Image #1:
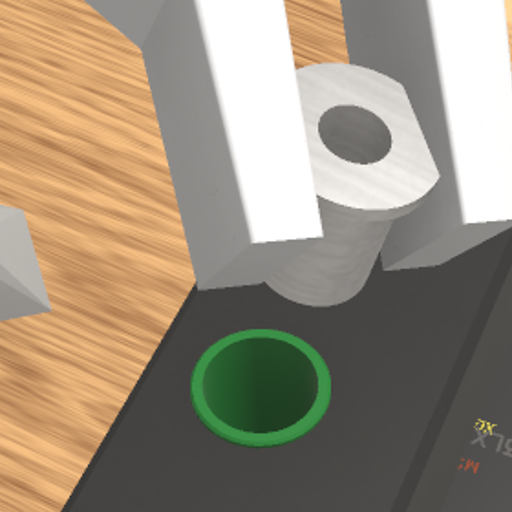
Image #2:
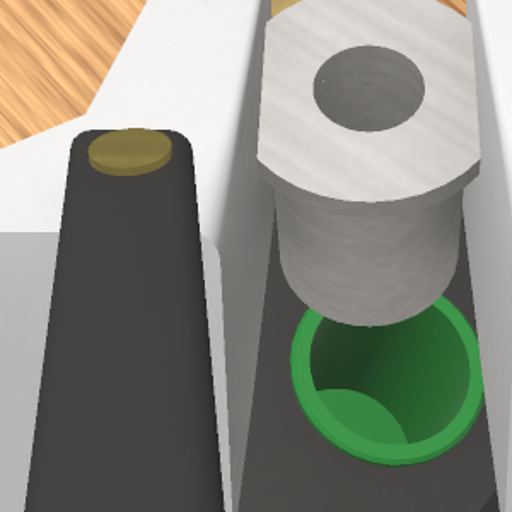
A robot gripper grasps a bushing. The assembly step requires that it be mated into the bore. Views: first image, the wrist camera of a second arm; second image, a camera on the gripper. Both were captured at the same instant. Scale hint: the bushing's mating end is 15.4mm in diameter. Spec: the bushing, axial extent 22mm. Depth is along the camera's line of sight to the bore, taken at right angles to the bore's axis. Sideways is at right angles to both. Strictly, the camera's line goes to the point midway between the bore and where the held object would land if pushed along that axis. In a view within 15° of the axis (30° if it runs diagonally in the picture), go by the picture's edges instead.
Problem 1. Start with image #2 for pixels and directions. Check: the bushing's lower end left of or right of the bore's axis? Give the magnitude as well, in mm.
left, 6.5 mm
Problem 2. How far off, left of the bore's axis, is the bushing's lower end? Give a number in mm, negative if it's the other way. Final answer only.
+6.5
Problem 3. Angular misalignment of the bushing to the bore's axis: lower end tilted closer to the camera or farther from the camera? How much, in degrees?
closer, 1 degree
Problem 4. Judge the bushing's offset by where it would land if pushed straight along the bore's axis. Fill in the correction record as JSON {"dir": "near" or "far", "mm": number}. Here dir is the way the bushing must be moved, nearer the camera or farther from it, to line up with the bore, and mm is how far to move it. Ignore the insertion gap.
{"dir": "far", "mm": 3.1}
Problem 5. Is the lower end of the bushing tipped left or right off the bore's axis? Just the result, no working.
right
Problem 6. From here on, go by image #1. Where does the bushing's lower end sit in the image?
[310, 255]
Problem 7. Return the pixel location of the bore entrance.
[260, 384]
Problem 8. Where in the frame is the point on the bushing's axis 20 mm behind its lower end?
[351, 144]
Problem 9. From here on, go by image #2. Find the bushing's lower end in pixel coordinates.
[368, 247]
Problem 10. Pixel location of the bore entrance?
[390, 363]
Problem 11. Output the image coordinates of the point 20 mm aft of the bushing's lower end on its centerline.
[368, 100]
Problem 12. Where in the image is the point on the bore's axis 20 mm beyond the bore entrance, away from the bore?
[437, 276]
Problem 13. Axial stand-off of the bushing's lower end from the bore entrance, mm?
24.8 mm
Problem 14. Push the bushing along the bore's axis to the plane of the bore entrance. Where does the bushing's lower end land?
[320, 360]
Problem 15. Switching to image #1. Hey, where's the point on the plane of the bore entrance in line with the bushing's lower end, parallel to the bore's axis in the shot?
[308, 370]
